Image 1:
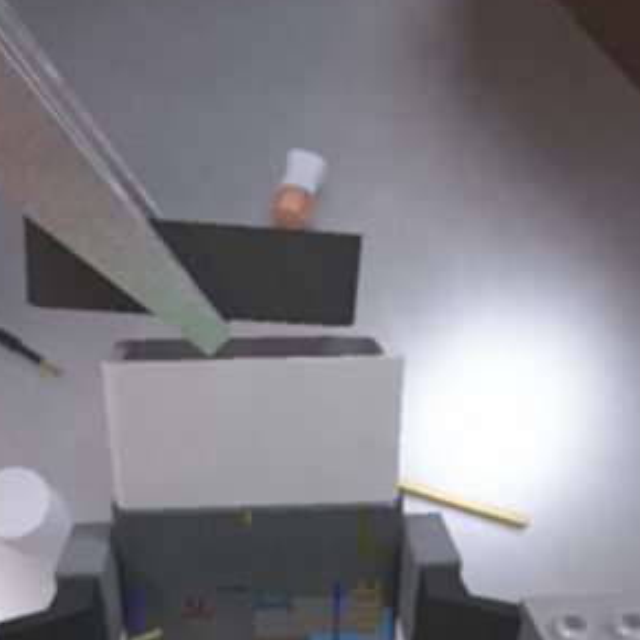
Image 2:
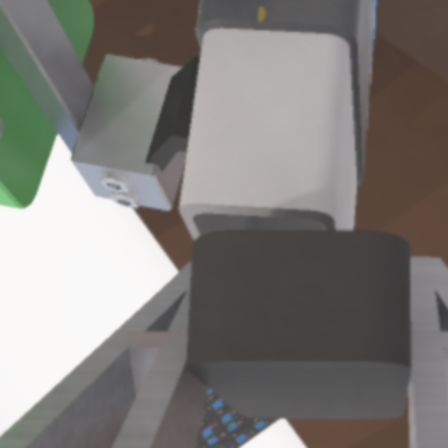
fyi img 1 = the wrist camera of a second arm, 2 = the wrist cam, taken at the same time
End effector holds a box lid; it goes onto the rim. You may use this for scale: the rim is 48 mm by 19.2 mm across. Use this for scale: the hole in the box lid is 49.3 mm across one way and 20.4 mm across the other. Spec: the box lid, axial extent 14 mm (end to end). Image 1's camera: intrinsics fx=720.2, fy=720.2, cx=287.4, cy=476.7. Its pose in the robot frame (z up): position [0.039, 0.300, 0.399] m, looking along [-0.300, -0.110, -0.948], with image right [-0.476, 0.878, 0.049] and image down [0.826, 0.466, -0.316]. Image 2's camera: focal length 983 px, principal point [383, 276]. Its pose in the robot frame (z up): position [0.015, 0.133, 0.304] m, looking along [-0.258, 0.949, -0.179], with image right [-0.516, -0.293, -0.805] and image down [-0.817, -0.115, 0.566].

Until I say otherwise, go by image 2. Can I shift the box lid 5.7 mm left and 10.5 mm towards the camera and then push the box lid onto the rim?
No. That move goes the wrong way. Tilt the box lid's back end 4° left and 4° towards the camera, pivoting on its leading end. Move the box lid 5.7 mm left and 10.5 mm away from the camera. Then slide it straight on.

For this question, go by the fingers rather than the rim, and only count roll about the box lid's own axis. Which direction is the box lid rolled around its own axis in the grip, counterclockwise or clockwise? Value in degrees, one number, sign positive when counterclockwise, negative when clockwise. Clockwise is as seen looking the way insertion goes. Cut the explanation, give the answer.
0
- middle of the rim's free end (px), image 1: [254, 347]
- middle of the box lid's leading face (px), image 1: [196, 310]
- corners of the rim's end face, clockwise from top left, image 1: [119, 339], [386, 334], [408, 357], [98, 363]
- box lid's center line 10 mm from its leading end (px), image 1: [198, 250]
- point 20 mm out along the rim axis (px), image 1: [250, 221]
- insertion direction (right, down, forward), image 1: [0.01, 0.93, 0.37]
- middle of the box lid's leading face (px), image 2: [314, 288]
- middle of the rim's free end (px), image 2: [274, 272]
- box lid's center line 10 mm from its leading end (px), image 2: [313, 363]
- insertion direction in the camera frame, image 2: [0.06, -0.94, 0.33]
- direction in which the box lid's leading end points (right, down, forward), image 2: [0.00, -0.97, 0.25]
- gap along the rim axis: 5.2 mm
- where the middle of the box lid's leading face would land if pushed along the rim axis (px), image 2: [317, 251]
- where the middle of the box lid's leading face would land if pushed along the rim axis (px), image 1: [198, 341]

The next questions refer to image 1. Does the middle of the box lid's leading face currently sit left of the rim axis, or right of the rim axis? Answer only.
left

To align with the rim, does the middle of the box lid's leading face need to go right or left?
right

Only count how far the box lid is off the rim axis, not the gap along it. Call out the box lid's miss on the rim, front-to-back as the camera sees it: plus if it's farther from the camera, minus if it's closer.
+7.2 mm

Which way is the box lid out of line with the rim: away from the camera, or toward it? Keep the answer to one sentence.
It is out of line away from the camera.
